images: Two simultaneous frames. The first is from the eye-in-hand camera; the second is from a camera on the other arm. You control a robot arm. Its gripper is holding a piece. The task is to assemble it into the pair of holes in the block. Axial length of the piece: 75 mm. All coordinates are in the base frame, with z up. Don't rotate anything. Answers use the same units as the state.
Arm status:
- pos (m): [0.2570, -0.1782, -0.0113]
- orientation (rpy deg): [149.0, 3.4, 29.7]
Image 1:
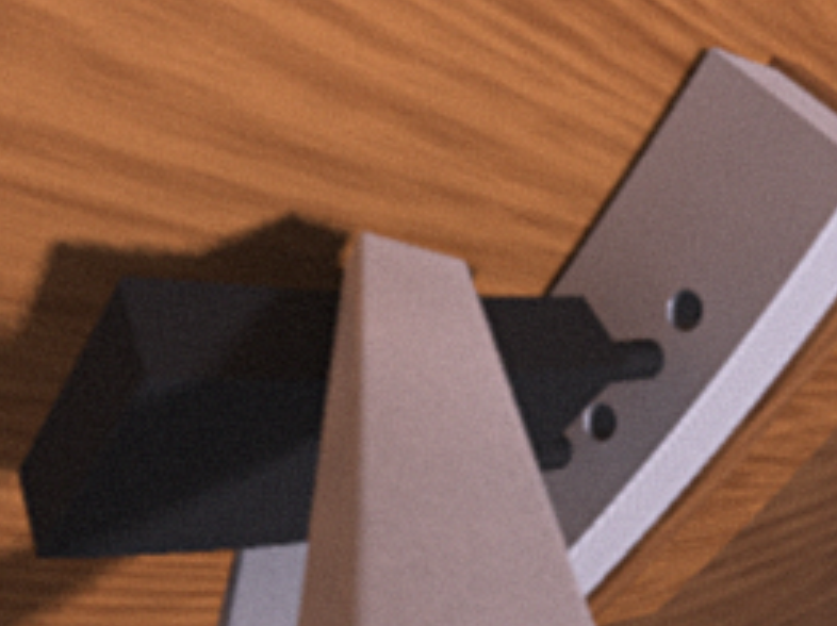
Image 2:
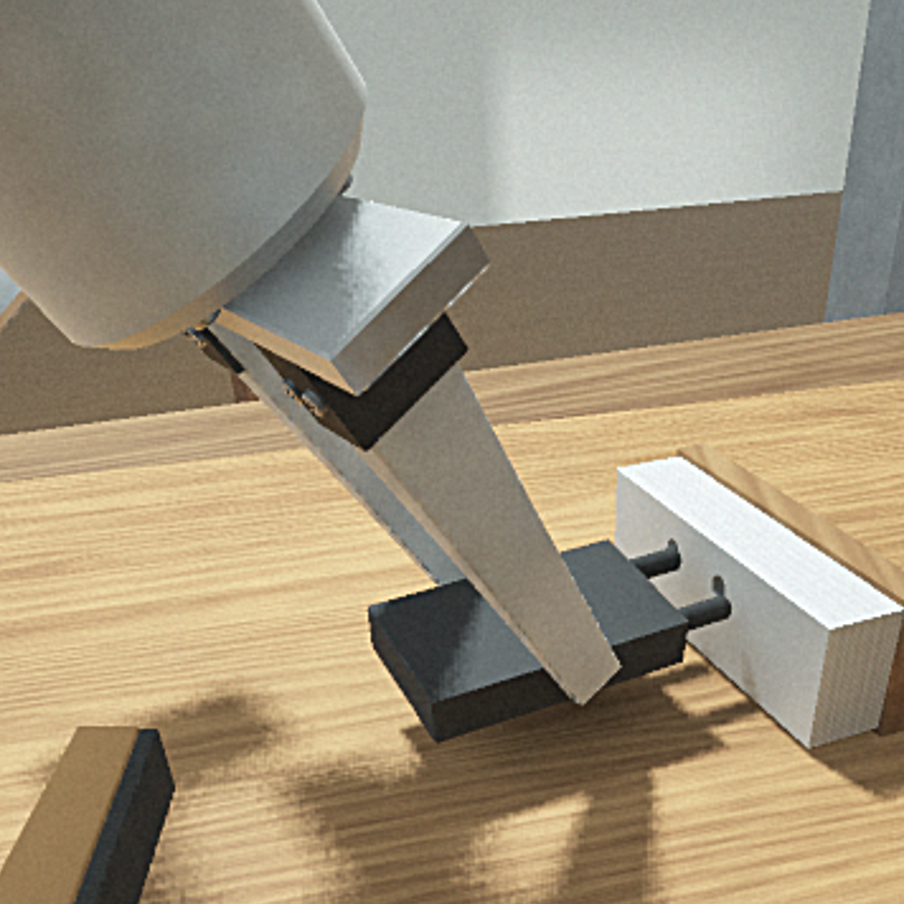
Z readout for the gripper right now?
-0.0113 m

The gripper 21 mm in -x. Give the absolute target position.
[0.2360, -0.1782, -0.0113]
